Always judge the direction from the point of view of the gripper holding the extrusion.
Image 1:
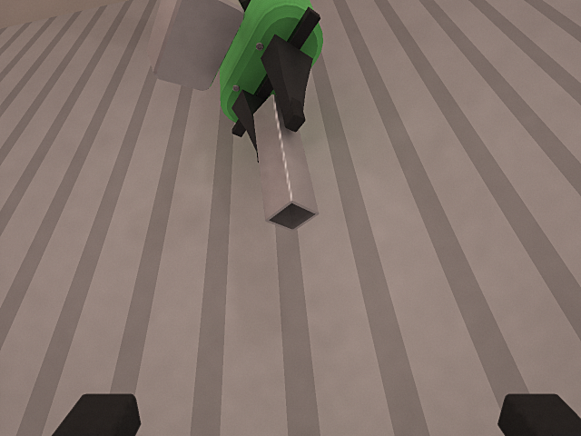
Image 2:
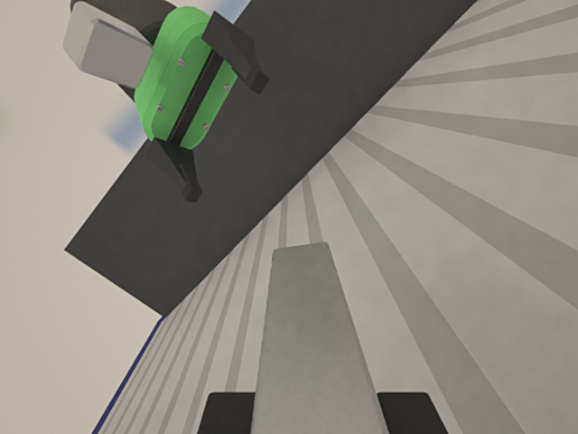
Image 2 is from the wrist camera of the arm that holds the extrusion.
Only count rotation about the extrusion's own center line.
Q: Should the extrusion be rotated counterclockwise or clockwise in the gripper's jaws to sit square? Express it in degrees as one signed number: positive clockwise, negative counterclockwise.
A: 9
